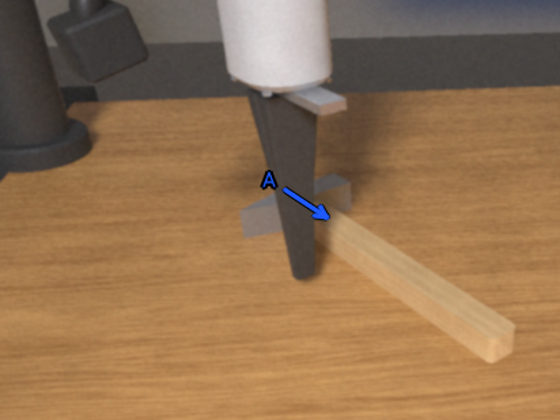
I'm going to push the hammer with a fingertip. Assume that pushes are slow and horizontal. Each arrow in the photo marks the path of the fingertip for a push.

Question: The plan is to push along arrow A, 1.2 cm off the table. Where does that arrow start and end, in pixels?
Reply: From (285, 189) to (326, 217)

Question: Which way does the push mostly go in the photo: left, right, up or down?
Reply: right

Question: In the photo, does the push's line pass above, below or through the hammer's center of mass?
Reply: Through it

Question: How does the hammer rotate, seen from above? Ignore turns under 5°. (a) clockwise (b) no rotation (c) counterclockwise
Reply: b
